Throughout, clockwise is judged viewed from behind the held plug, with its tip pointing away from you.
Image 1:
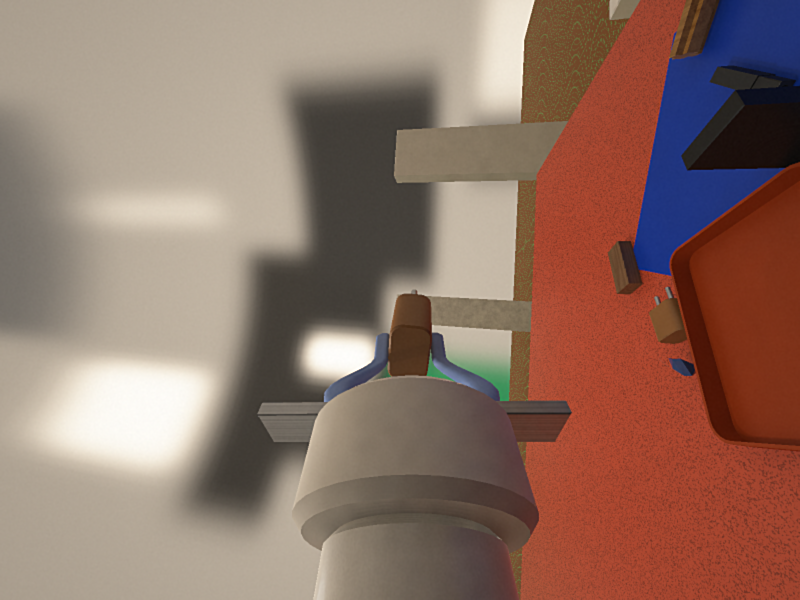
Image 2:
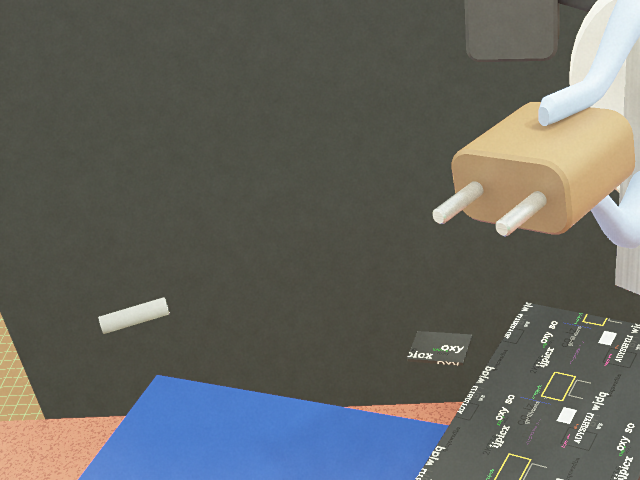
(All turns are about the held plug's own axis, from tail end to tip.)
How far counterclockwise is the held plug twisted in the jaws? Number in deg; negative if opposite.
-5
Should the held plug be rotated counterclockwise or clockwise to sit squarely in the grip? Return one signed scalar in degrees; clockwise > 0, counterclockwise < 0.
-5
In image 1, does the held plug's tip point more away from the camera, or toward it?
Away
